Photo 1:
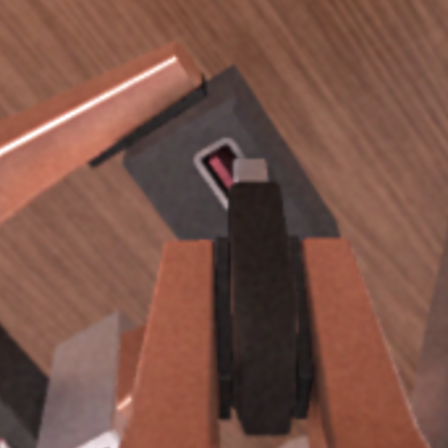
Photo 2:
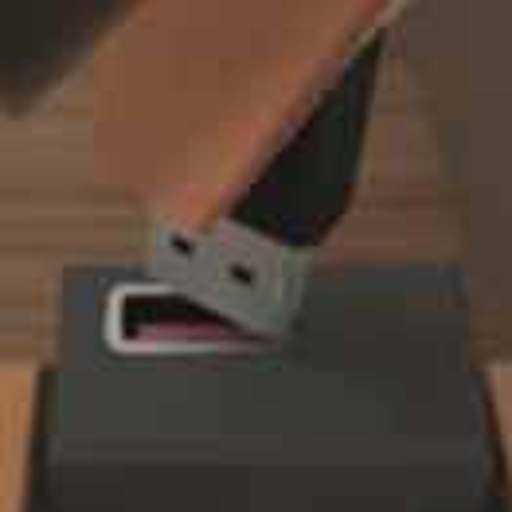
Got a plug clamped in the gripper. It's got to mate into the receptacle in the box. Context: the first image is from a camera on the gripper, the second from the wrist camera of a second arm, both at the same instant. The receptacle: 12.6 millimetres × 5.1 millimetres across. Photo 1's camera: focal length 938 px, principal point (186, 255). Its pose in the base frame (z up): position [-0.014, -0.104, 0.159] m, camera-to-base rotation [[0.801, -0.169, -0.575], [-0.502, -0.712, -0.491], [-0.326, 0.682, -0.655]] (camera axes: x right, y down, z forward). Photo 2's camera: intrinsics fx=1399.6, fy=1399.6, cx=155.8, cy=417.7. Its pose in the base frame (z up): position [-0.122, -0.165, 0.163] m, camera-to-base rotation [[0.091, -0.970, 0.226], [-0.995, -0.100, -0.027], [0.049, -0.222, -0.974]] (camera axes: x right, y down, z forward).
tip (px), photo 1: (249, 193)
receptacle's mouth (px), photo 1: (235, 182)
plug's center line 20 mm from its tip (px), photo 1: (256, 263)
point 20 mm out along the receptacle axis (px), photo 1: (237, 245)
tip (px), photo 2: (223, 291)
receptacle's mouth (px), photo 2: (197, 317)
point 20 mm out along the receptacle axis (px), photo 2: (200, 129)
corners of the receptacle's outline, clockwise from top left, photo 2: (120, 294), (274, 293), (277, 341), (119, 342)
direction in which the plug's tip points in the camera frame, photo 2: [-0.02, 0.59, 0.81]
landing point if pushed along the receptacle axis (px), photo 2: (222, 305)
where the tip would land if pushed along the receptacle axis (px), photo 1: (249, 188)
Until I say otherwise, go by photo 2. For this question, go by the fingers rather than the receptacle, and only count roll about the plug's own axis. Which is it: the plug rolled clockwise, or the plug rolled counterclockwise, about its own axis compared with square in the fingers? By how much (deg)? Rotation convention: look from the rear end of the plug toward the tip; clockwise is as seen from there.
0 degrees
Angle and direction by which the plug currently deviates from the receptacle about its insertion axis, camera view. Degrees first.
32° clockwise
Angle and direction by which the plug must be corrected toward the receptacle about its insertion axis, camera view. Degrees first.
32° counterclockwise
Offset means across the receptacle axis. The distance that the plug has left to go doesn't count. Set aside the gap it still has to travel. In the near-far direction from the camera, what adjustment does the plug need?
Move it nearer the camera.
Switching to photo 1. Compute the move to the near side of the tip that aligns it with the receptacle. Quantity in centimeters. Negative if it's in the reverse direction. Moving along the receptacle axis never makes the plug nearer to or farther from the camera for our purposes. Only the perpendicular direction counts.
+0.11
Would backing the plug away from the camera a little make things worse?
Yes
